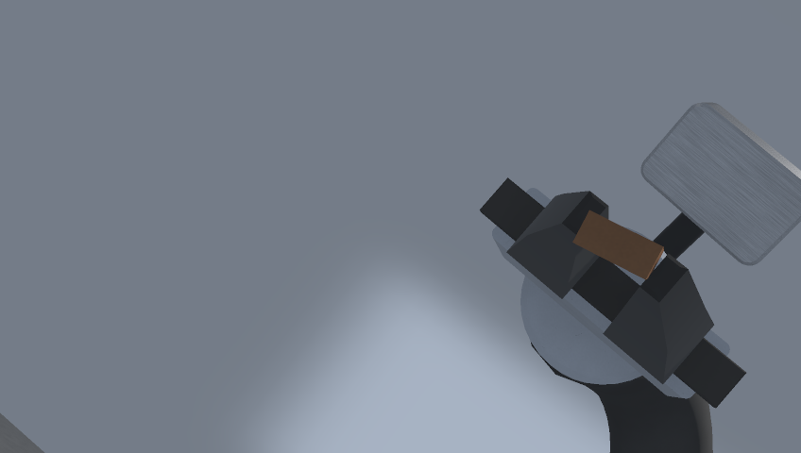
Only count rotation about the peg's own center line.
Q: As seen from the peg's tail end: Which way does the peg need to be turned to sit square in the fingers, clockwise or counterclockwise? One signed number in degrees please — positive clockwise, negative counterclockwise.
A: -12
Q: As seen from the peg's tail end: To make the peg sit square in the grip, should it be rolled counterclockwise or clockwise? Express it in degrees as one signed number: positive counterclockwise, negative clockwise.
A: 12
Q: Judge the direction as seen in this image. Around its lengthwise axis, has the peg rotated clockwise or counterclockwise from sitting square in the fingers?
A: counterclockwise
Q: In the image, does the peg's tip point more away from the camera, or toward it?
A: toward
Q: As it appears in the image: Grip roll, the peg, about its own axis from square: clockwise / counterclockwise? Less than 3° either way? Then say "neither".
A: counterclockwise
